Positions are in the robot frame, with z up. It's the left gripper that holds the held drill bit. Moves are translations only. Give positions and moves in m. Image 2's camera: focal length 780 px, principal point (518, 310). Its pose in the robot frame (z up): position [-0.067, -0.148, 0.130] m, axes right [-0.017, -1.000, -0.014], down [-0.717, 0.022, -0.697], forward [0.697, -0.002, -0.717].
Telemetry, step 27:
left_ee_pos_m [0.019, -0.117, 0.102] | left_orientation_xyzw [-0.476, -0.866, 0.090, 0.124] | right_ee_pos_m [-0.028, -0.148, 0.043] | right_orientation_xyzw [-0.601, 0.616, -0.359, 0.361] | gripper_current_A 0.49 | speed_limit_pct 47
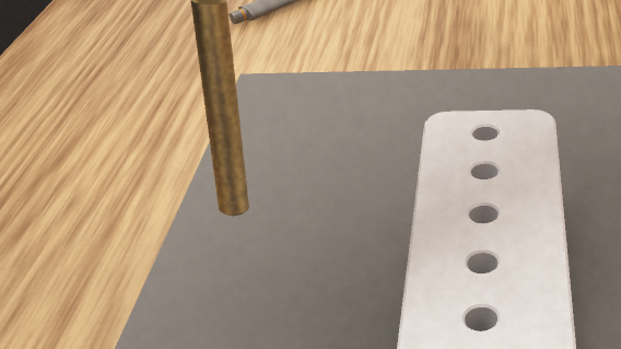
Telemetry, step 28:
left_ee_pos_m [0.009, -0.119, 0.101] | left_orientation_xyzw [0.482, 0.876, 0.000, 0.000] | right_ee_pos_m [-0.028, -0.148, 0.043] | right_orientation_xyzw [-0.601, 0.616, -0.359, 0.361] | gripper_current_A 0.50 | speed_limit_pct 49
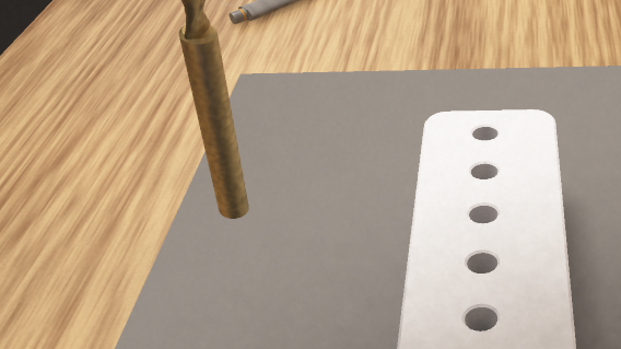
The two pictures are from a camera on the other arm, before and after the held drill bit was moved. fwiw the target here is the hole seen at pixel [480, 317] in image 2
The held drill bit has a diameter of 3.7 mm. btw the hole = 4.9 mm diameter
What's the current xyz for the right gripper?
[-0.028, -0.148, 0.043]

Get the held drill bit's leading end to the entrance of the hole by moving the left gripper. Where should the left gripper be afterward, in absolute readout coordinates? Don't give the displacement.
[0.008, -0.150, 0.080]

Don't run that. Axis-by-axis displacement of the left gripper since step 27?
[-0.010, -0.002, -0.001]

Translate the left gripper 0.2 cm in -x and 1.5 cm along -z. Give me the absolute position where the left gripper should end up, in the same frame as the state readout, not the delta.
[0.007, -0.119, 0.086]
